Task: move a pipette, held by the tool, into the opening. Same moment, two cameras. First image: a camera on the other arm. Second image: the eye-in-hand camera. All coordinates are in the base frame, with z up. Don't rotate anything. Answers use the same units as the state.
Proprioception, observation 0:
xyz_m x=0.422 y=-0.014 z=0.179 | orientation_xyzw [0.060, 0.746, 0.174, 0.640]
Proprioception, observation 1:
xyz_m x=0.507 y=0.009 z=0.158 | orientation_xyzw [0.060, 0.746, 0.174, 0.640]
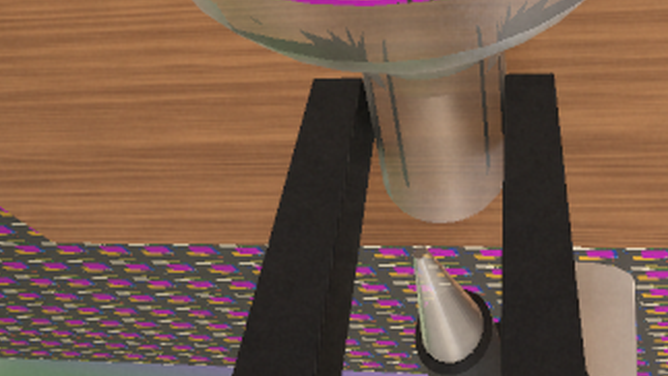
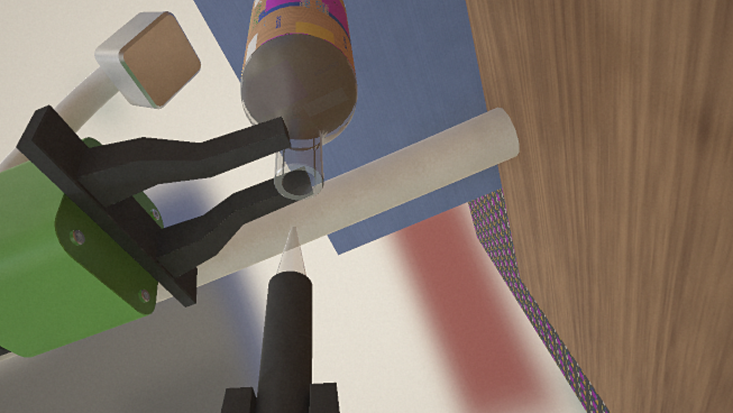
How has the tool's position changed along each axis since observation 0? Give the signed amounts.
x=0.085 y=0.023 z=-0.021
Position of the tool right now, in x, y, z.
x=0.507 y=0.009 z=0.158
